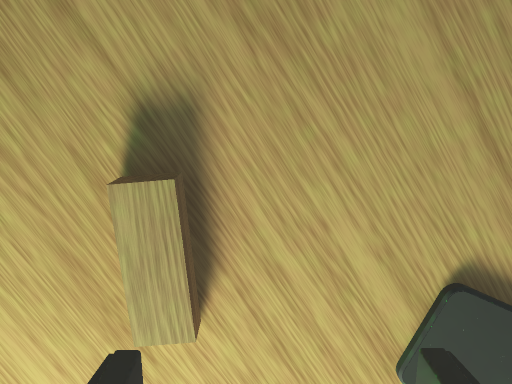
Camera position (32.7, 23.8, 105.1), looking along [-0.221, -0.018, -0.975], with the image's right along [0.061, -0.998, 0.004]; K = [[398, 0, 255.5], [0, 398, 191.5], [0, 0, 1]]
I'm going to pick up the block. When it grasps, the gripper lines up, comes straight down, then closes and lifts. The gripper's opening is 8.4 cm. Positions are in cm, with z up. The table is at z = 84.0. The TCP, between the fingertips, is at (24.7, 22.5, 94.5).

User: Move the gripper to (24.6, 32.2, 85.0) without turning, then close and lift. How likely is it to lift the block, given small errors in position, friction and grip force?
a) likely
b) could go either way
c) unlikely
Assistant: c
